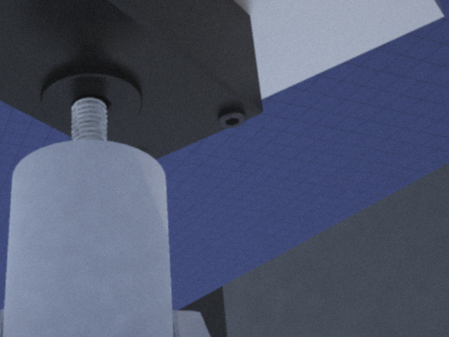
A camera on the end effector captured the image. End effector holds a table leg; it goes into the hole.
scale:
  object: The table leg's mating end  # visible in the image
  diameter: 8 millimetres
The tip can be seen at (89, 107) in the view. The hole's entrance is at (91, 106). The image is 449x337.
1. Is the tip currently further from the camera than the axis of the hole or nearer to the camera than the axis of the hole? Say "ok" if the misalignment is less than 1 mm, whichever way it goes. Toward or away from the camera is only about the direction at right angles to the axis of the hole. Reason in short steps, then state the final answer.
Tip at (89, 107), hole at (91, 106)
Gap along the axis ≈ 1.4 mm
Pushed straight in, it lands at (89, 102)
Its miss has a component of 4.1 px nearer to the camera
Scale that way ≈ 2.51 px/mm
Offset = 4.1 / 2.51 = 1.6 mm
Final answer: nearer
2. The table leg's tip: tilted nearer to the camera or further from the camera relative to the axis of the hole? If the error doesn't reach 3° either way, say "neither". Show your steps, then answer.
Tip at (89, 107)
50 mm back along its center line: (88, 322)
If it were straight, that would be at (89, 327)
The difference has a component of 4.4 px nearer to the camera
At about 1.22 px/mm, that's 4.4 / 1.22 = 3.6 mm
Its back end leans asin(3.6 / 50) = 4° that way, so its tip points further from the camera
Final answer: further
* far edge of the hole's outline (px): (91, 116)
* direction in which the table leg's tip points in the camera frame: [0.01, -0.89, 0.46]
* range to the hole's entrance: 13.9 cm
